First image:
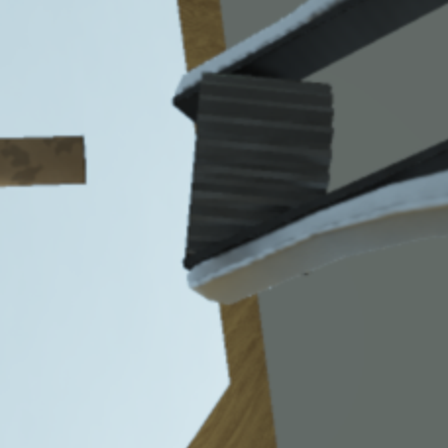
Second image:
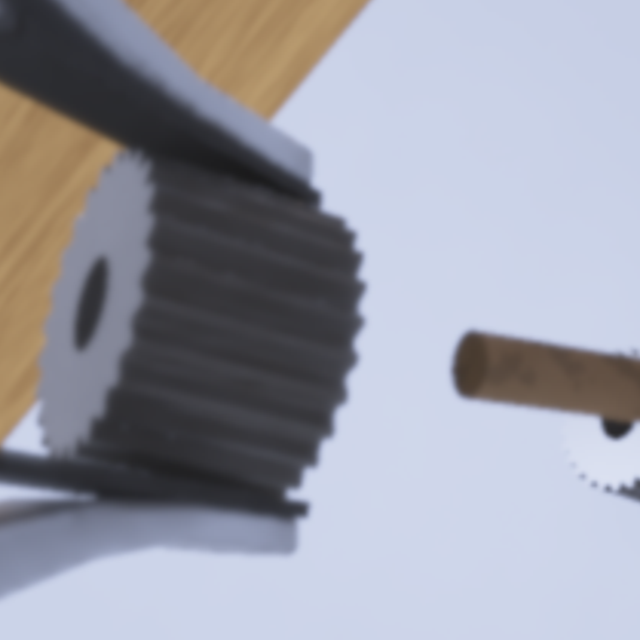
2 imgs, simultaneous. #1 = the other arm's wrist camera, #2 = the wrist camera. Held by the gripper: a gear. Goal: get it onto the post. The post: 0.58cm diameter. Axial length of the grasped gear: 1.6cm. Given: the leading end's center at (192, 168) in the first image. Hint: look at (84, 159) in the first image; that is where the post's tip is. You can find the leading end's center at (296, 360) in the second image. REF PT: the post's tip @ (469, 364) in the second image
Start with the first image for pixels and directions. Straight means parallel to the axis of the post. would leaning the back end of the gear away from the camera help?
yes
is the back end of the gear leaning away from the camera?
no
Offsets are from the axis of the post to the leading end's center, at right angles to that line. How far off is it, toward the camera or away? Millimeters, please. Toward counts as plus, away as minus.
-4 mm
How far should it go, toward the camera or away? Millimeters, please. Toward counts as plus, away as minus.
+4 mm
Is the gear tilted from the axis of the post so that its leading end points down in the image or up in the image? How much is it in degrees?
7 degrees up
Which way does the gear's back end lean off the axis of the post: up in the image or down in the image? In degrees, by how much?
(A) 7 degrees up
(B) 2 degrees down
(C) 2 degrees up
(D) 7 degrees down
D
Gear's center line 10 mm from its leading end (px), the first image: (272, 176)
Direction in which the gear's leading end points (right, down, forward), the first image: [-1.00, -0.09, -0.02]
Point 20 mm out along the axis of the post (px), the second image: (231, 328)
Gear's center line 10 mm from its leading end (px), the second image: (168, 325)
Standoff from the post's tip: 1.3 cm
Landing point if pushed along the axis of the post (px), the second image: (444, 381)
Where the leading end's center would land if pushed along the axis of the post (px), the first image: (87, 172)
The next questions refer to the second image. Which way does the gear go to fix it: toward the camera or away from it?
Toward the camera, 4 mm.
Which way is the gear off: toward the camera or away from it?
Away from the camera, 4 mm.
